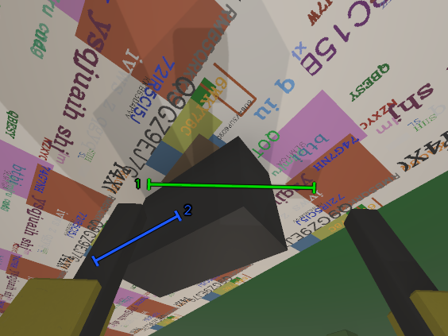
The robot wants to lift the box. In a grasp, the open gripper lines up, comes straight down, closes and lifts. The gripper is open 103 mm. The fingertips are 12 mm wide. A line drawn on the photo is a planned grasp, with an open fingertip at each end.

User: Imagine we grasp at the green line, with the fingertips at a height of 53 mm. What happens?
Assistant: It slips out as the fingers close.
